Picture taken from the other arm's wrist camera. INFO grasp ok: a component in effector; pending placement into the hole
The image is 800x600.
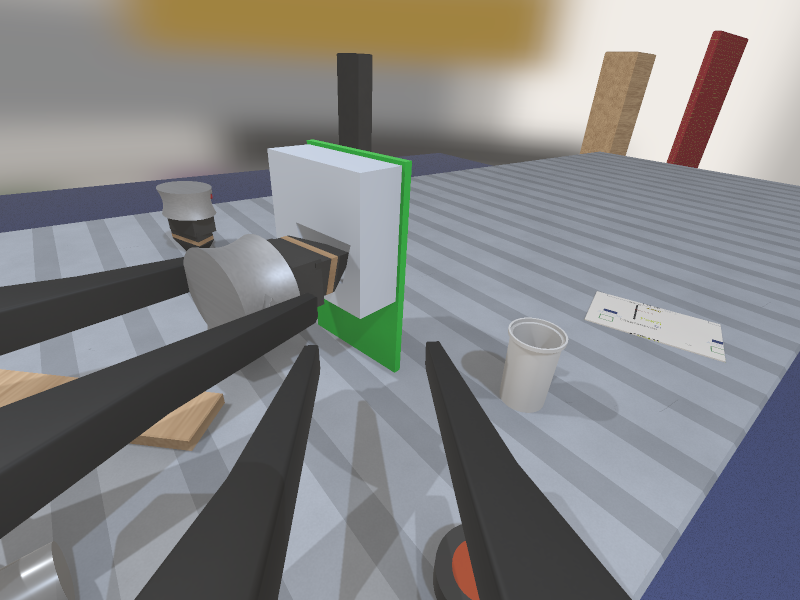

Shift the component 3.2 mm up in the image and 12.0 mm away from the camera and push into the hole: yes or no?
No. Turn the component 2° clockwise, as seen from its tail end. Then make that move, and slide it straight in.
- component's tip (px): (338, 256)
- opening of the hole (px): (322, 254)
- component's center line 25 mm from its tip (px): (293, 271)
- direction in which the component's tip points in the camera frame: [0.67, -0.34, 0.66]
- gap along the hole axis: 0.2 mm
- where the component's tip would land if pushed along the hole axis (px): (338, 256)
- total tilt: 0°
